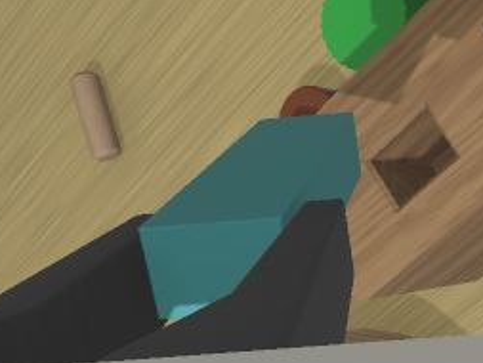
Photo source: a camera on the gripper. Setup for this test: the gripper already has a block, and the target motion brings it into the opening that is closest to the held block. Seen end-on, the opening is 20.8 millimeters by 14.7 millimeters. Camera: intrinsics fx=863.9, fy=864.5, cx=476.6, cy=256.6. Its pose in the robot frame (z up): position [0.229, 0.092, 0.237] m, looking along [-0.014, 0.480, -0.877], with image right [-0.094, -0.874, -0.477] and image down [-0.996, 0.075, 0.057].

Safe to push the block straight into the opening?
No. Swing the block's tail end 14.5 deg toward the top of the picture and 29.8 deg to the far side, pivoting on its tip. Roll it 35.9 deg counterclockwise, as seen from its tail end. Move the block 1 mm toward the bottom of the picture and 4 mm to the near side. Then push it straight in.

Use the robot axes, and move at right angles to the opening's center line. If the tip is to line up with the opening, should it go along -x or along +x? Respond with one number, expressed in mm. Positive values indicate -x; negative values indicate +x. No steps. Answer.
1

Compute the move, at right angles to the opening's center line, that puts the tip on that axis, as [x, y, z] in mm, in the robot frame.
[-1.4, -3.7, 0.0]

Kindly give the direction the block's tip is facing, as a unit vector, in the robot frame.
[0.34, 0.42, -0.84]

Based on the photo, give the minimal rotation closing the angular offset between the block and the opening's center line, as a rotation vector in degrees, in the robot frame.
[-26, 21, 0]

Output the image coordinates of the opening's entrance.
(409,157)

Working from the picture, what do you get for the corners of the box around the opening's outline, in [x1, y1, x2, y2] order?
[367, 107, 454, 207]

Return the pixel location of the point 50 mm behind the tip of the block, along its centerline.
(256,220)

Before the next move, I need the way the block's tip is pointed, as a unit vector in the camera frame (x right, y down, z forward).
[0.00, -0.36, 0.93]

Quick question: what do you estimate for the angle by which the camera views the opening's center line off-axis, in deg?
33.0 deg

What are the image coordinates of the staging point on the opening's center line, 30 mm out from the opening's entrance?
(333,151)

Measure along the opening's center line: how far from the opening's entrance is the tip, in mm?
32 mm

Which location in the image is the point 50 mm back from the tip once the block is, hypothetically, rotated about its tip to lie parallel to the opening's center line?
(114,129)

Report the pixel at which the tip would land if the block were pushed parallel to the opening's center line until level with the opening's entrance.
(396,153)

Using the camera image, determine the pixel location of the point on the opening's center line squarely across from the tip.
(326,151)

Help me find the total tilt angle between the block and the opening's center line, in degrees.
32.8 deg
